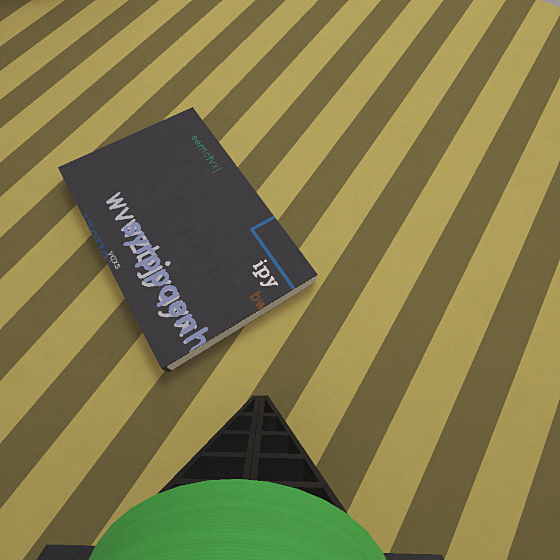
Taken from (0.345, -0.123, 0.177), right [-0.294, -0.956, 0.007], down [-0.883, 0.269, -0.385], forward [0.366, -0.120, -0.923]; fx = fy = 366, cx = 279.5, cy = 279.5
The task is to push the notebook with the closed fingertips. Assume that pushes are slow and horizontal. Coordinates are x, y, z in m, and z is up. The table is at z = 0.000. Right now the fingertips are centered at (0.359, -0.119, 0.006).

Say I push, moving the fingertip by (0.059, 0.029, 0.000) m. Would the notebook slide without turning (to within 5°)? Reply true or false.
false

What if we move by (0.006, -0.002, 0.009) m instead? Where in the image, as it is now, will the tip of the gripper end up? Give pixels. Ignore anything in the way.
(260, 387)

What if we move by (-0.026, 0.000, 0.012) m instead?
(277, 469)
